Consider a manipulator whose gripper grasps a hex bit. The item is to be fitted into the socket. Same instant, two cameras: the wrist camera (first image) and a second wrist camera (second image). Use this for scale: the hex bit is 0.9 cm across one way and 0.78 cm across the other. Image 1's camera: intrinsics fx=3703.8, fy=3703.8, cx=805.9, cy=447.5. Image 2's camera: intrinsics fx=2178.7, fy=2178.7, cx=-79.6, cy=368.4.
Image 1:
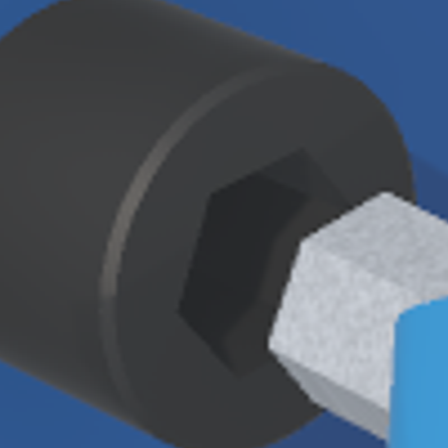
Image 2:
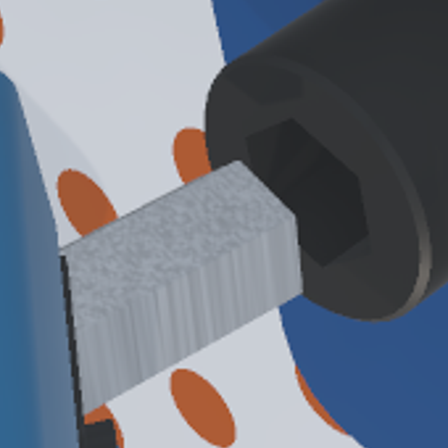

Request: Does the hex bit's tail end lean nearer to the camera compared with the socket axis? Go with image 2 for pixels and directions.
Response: yes

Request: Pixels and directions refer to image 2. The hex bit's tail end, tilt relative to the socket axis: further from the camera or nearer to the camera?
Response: nearer

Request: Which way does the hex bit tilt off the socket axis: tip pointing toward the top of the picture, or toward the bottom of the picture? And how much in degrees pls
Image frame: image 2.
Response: 6° down

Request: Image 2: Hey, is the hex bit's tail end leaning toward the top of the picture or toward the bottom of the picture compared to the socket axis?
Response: up

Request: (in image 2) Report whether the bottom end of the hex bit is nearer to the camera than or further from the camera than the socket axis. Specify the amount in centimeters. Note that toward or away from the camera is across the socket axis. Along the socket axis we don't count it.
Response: 0.01 cm further
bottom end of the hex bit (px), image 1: (339,292)
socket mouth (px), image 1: (270,264)
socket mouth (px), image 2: (307,194)
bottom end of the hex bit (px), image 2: (254,231)
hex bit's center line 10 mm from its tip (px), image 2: (114,306)
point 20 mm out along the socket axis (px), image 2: (34,387)
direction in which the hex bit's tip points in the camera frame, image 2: [0.79, -0.42, 0.45]
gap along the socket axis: 0.41 cm
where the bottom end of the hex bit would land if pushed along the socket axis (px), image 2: (306,194)
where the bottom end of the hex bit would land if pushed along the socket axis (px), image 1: (271,262)

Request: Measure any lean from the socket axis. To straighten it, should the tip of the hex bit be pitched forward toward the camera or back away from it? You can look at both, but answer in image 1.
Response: The tip should be pitched back away from the camera.

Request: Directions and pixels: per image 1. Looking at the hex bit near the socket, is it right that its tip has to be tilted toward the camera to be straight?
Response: No
